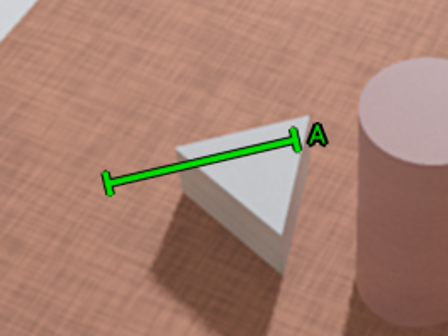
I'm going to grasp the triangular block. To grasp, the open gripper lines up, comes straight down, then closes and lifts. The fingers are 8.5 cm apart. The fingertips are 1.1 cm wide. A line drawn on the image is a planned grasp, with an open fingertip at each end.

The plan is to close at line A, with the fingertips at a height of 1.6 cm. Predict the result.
A finger hits the triangular block on the way in.
